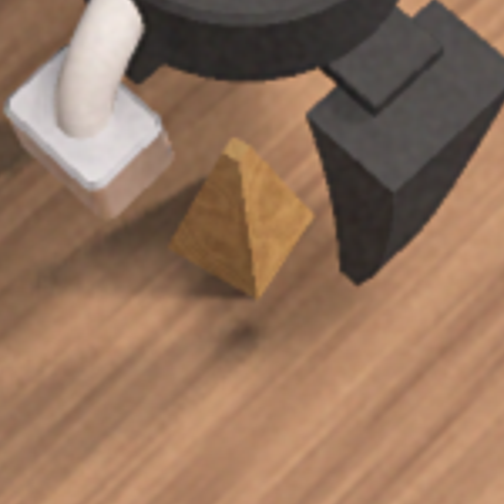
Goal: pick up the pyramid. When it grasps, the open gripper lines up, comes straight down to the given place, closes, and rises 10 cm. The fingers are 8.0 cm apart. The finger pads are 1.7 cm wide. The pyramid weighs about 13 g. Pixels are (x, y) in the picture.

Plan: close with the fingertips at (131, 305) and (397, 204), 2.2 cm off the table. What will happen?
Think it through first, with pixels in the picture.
Way in: clear.
The fingers overlap it by 1.4 cm from their tips.
They only catch its edge, so the first finger pushes it aside.
Answer: A finger catches its edge, and pushes it aside.
